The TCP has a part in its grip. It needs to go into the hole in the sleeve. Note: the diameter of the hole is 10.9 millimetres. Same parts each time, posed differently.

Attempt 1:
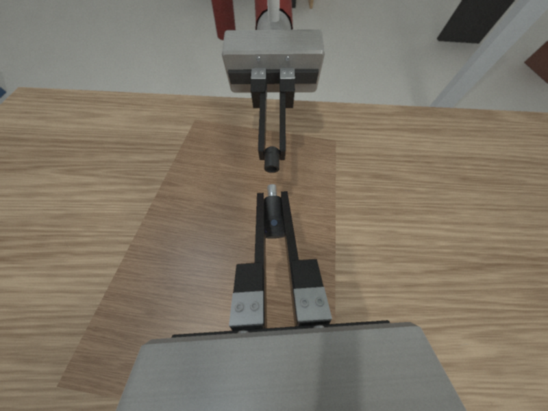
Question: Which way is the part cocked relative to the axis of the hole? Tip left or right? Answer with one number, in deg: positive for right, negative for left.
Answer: -4
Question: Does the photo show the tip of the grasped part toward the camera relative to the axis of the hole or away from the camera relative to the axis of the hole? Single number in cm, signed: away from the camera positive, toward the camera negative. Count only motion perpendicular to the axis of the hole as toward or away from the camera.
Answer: 0.26
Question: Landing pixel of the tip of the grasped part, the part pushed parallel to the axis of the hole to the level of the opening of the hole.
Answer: (272, 170)
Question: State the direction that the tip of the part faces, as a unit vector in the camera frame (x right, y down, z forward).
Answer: [-0.06, -0.95, 0.30]

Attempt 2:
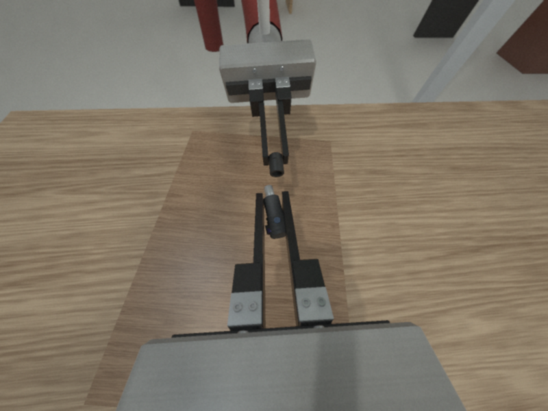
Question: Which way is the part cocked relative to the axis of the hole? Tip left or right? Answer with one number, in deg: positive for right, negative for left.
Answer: -9
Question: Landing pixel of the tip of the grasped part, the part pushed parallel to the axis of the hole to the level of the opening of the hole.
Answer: (267, 171)
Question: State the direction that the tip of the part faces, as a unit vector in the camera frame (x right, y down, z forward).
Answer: [-0.23, -0.89, 0.40]

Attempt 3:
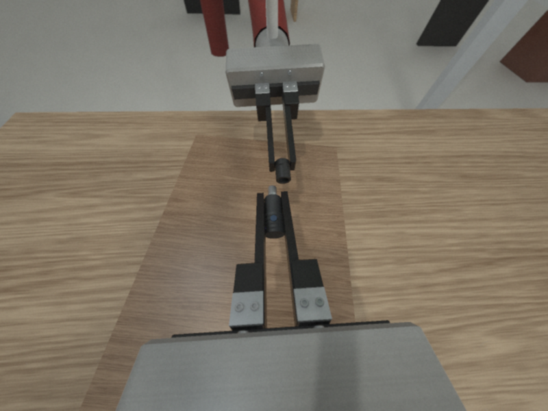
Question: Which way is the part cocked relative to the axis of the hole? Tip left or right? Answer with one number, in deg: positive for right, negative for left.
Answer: 0
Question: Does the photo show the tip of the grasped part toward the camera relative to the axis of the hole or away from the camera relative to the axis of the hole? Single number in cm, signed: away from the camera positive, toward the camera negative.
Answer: 0.01
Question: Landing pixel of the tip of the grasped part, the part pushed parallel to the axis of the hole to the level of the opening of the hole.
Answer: (271, 181)
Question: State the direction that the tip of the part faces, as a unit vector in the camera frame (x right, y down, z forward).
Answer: [-0.05, -0.85, 0.52]

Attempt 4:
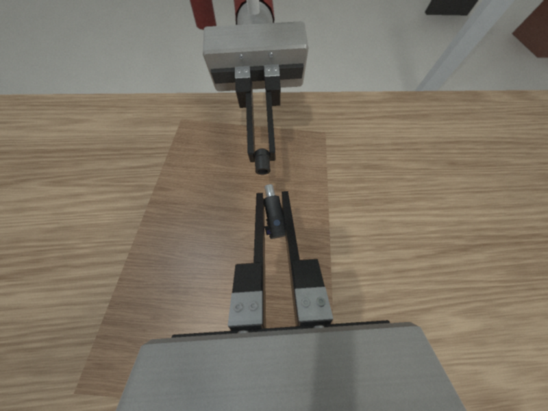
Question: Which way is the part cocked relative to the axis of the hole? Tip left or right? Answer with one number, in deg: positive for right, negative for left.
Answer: -8
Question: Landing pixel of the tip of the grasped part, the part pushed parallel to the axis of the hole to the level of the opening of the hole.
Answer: (267, 171)
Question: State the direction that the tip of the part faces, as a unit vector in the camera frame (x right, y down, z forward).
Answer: [-0.20, -0.94, 0.26]

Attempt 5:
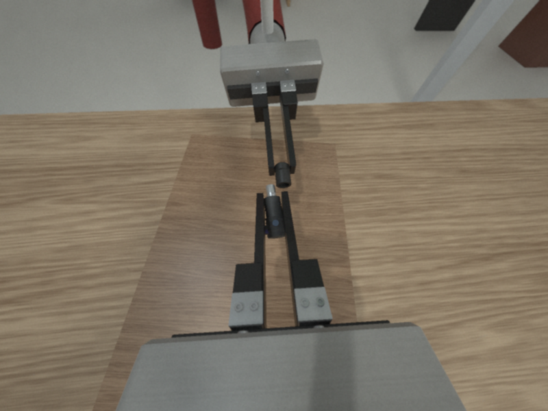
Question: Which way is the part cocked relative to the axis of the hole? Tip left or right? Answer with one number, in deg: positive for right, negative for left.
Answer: -3
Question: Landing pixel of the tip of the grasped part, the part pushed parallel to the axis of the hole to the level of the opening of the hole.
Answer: (270, 185)
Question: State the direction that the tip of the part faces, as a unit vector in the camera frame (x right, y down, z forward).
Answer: [-0.14, -0.95, 0.28]

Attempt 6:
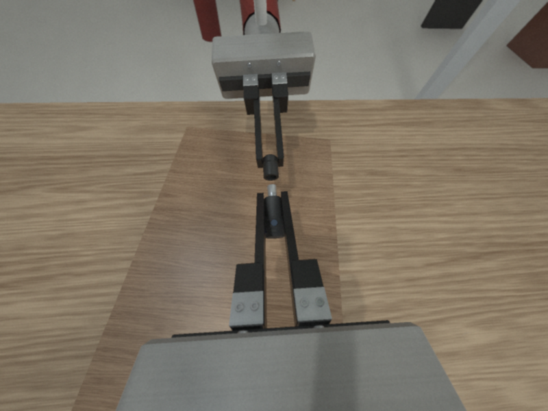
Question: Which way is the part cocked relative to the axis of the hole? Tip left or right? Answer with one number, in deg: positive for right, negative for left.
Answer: 0
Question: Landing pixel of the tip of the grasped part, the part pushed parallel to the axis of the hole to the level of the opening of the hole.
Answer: (271, 177)
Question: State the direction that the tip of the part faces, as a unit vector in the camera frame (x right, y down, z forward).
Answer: [-0.06, -0.95, 0.30]

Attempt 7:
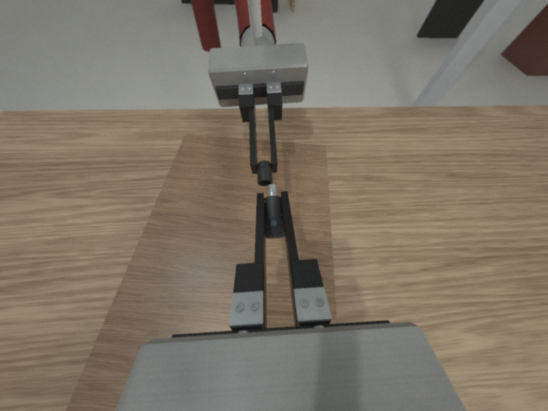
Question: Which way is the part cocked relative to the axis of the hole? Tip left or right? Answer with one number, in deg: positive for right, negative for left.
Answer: 1
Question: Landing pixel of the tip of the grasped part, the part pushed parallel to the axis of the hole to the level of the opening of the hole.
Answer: (271, 180)
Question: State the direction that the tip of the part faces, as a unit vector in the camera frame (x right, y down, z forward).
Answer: [-0.05, -0.96, 0.28]

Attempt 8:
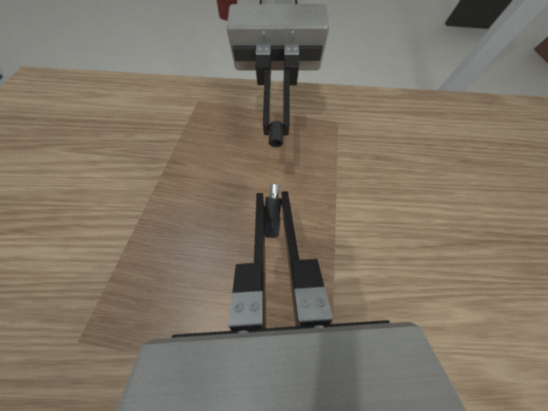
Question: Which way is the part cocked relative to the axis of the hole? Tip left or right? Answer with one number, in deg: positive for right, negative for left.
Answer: 5
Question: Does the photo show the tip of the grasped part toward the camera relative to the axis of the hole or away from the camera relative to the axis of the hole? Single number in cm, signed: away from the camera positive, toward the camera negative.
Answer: -0.35
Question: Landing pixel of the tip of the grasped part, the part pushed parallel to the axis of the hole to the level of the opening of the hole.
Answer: (275, 141)
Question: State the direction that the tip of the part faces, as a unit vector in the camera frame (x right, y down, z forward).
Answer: [0.10, -0.98, -0.14]
